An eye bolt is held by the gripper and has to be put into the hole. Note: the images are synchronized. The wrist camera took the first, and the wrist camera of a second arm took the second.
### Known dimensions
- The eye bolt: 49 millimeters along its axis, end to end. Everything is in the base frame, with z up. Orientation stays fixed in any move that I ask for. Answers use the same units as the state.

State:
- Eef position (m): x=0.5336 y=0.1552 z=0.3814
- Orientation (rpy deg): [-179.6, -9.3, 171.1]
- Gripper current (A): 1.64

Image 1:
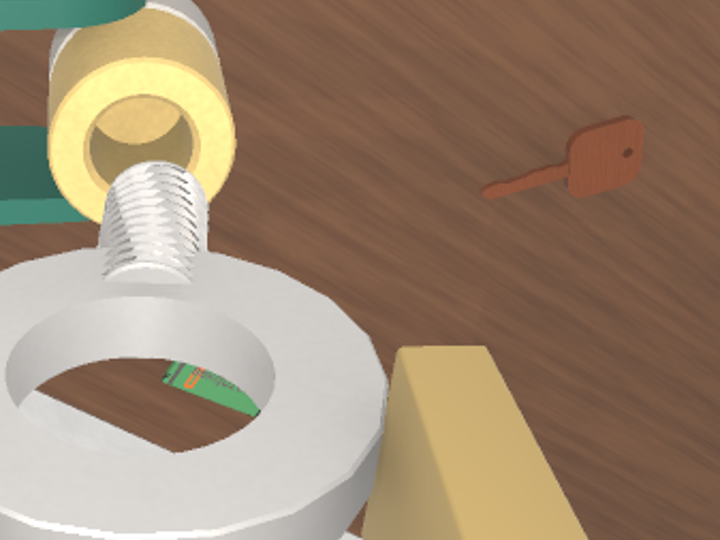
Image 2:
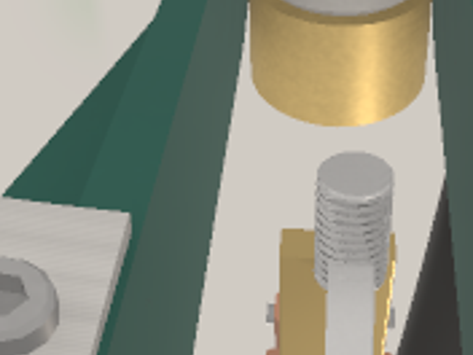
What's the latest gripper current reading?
1.64 A
